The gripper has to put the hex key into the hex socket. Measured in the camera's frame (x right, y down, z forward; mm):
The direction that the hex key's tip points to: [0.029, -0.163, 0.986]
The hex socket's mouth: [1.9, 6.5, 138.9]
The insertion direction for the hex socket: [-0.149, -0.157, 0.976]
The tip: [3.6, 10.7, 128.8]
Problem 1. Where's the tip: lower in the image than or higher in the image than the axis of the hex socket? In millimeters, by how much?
2.5 mm lower
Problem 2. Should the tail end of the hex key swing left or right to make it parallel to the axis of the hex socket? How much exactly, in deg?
10° right
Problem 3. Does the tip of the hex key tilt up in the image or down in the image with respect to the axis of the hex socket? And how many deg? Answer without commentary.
0°
